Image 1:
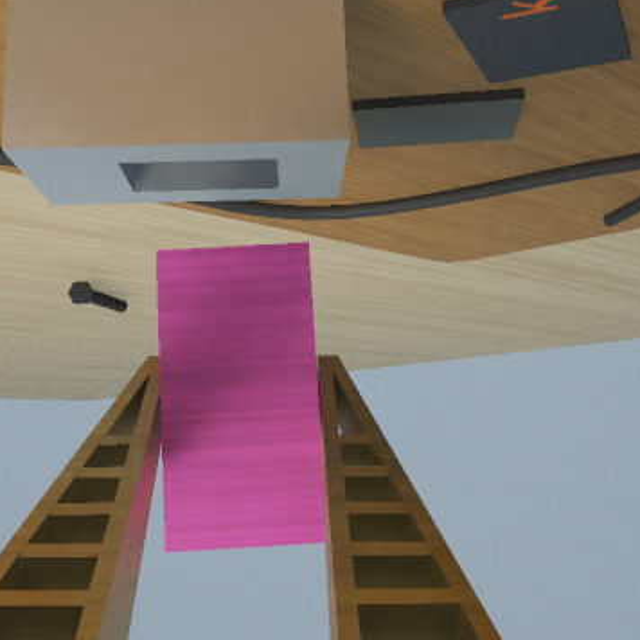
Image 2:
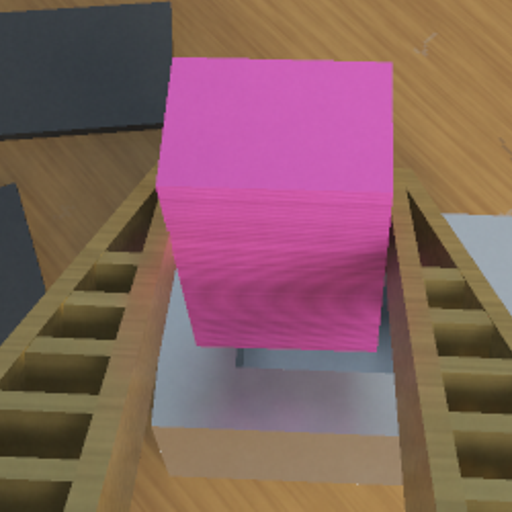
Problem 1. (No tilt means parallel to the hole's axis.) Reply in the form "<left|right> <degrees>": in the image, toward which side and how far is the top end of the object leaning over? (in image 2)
left 2
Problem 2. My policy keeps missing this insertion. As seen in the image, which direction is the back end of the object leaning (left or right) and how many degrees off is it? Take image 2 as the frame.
Left, 2 degrees
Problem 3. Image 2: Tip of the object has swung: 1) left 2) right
2
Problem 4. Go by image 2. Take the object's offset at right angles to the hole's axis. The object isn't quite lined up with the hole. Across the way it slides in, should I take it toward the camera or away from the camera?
away
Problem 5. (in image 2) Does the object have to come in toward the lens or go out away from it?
out
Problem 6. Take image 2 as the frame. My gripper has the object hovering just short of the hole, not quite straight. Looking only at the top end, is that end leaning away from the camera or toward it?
Away from the camera.
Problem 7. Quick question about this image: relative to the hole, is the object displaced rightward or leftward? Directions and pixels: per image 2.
It's displaced leftward.
